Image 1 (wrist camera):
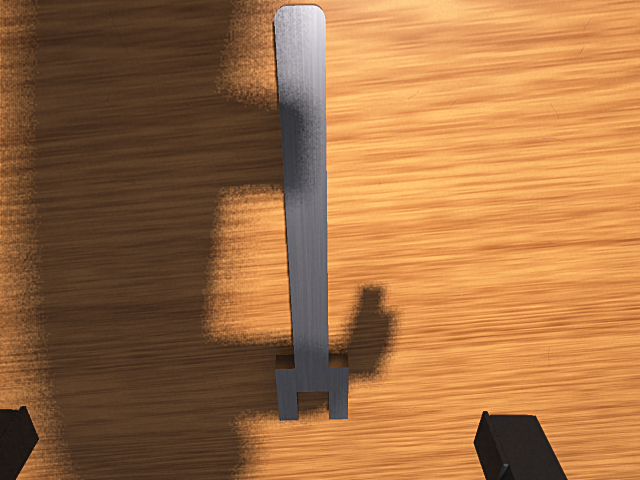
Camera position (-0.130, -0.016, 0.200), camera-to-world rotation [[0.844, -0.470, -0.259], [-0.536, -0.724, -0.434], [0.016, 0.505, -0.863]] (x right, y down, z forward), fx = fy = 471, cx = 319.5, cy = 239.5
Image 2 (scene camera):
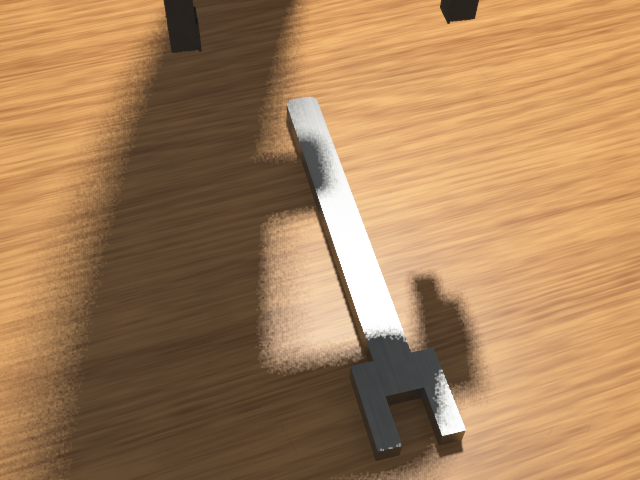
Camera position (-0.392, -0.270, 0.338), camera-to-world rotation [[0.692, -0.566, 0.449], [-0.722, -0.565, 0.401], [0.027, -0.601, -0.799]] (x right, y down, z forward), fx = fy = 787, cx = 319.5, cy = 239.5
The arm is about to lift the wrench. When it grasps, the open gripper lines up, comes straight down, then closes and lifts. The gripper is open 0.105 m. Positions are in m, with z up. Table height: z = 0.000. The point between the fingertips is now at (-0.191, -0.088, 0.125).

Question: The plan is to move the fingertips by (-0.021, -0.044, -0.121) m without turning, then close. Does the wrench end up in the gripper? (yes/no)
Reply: yes
